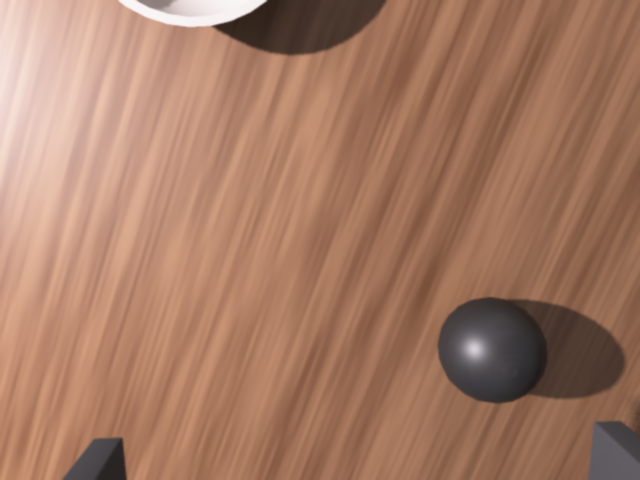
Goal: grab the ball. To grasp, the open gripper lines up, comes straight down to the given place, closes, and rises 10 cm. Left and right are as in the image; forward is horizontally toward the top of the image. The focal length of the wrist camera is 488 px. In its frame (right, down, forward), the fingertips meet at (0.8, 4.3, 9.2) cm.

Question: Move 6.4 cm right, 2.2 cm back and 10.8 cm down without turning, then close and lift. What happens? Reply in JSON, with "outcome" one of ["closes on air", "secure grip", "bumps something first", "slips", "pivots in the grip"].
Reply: {"outcome": "secure grip"}
